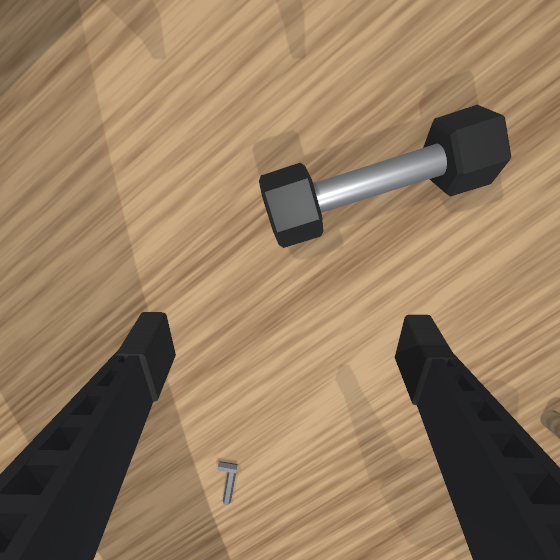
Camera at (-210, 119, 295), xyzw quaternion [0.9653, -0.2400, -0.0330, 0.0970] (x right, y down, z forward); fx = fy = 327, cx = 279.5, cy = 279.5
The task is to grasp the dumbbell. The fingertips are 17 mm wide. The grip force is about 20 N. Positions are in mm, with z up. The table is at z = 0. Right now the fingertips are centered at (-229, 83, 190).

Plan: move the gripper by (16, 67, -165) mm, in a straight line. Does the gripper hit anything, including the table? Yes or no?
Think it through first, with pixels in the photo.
Path of the gripper's tip: (284, 336) to (263, 180)
Height above the table: 190 mm to 25 mm
After 149 mm, a finger hits the dumbbell at (318, 205).
Answer: Yes

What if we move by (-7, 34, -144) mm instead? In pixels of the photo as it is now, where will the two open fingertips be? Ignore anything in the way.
(204, 231) and (306, 232)

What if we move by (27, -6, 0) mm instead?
(250, 313) and (482, 316)

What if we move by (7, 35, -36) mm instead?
(171, 229) and (352, 230)

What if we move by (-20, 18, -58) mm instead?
(159, 281) and (309, 282)

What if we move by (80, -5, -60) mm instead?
(355, 228) and (513, 228)

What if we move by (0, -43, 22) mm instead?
(222, 483) and (484, 488)

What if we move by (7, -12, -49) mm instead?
(231, 312) and (388, 314)

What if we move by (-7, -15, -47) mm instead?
(208, 331) and (364, 333)
